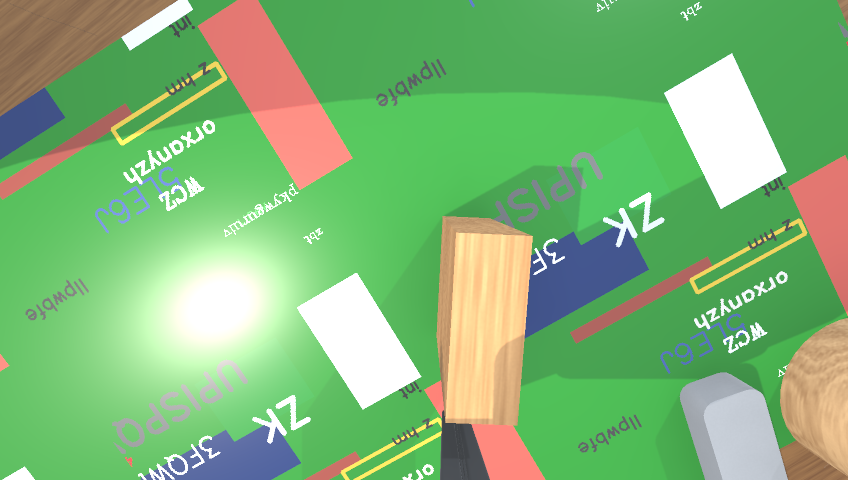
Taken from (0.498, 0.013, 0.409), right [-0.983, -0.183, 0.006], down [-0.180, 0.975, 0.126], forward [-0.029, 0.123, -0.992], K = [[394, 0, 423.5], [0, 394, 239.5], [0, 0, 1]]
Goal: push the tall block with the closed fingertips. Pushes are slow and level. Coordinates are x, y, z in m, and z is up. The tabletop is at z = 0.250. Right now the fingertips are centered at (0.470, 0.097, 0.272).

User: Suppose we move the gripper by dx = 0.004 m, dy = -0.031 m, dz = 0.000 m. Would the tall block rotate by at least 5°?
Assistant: No
